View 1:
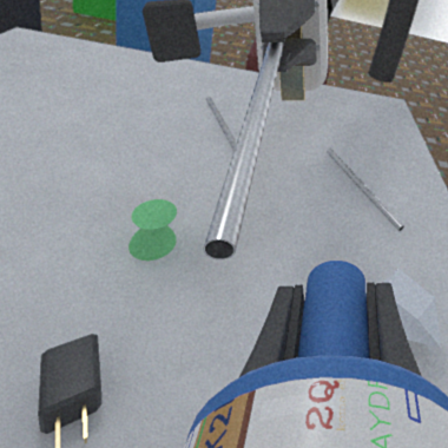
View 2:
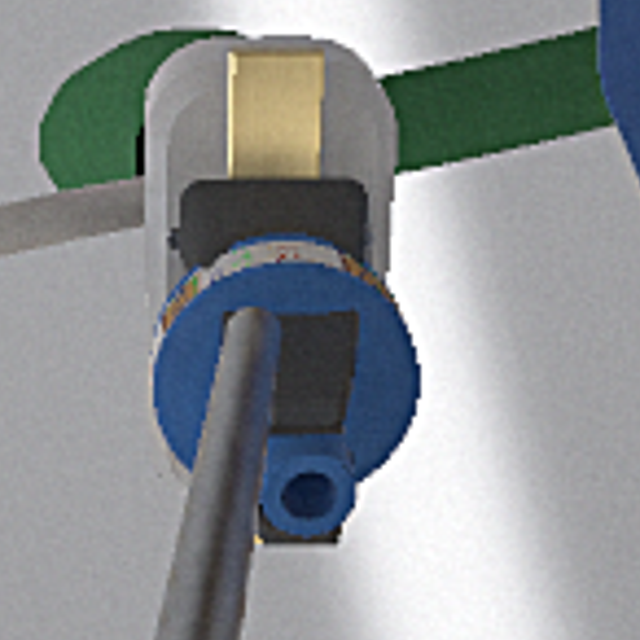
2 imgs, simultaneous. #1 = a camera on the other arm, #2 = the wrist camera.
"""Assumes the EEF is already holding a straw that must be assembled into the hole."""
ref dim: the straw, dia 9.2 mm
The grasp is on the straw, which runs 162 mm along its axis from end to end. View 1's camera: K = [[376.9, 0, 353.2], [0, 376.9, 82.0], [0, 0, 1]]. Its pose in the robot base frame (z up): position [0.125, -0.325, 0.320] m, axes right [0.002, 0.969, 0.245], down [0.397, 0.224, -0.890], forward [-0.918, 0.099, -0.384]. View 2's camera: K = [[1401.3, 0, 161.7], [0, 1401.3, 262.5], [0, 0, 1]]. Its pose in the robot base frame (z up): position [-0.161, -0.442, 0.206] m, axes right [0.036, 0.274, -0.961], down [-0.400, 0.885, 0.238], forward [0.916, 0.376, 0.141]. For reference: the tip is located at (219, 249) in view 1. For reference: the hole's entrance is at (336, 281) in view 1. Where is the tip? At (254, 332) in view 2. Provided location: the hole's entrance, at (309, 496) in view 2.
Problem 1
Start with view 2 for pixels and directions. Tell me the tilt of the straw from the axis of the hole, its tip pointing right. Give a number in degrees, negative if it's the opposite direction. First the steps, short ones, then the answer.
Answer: Tip at (254, 332)
50 mm back along its center line: (227, 478)
If it were straight, that would be at (283, 498)
The difference has a component of 51.3 px left
At about 7.65 px/mm, that's 51.3 / 7.65 = 6.7 mm
Its back end leans asin(6.7 / 50) = 8° that way, so its tip points right
Answer: +8
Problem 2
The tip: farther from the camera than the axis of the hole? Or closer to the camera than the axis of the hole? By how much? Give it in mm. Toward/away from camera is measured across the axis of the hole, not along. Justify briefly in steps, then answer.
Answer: View 2: tip at (254, 332), hole at (309, 496)
View 1: tip at (219, 249), hole at (336, 281)
Let g be the gap along the axis, d the offset away from view 2's camera, and s the offset to the right in view 2
s ≈ -3.8 mm
In view 2 it looks -27.6 mm out along the axis: 0.54 g + 0.84 d + 0.01 s = -27.6
In view 1 it looks 7.6 mm out along the axis: 0.75 g - 0.09 d - 0.66 s = 7.6
Solving: g = 2.6 mm, d = -34.5 mm
Answer: closer, 34.5 mm
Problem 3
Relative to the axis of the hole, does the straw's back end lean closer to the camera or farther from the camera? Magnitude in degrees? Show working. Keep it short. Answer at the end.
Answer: Tip at (254, 332)
50 mm back along its center line: (227, 478)
If it were straight, that would be at (283, 498)
The difference has a component of 26.6 px closer to the camera
At about 6.57 px/mm, that's 26.6 / 6.57 = 4.0 mm
Its back end leans asin(4.0 / 50) = 5° that way, so its tip points farther from the camera
Answer: closer, 5 degrees
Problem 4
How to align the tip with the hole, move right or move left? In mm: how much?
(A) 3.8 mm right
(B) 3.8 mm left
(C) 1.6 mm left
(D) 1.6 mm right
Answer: A
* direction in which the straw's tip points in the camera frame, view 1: [0.07, 0.48, -0.87]
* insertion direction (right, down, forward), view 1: [0.02, 0.35, -0.94]
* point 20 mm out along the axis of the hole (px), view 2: (323, 563)
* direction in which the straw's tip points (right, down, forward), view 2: [0.13, -0.33, 0.93]
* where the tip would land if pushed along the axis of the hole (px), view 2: (252, 325)
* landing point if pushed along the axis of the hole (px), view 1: (216, 257)
